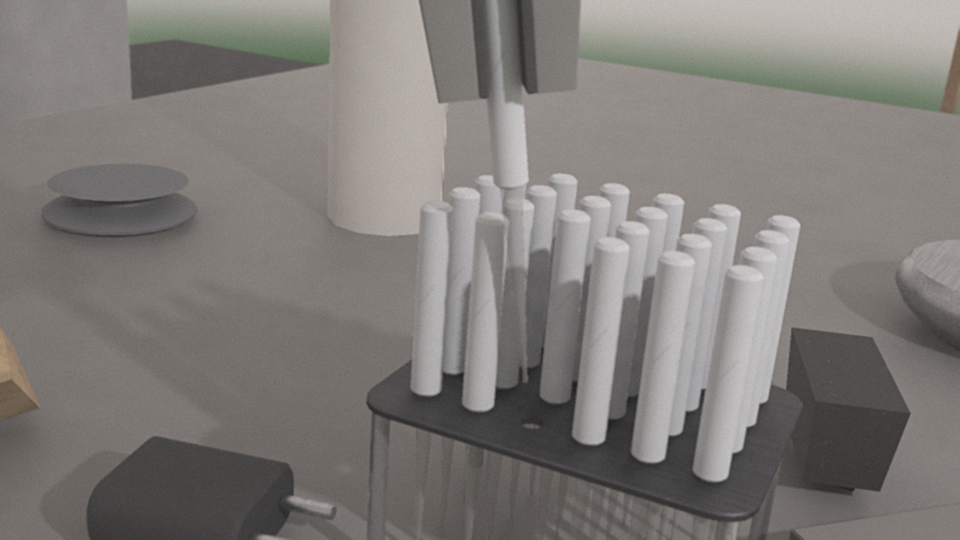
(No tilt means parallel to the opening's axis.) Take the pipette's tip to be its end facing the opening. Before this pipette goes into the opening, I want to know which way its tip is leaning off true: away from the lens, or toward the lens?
Away from the lens

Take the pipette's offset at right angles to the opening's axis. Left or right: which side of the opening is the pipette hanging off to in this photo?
left

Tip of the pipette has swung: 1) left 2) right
2

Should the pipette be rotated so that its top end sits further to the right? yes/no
yes
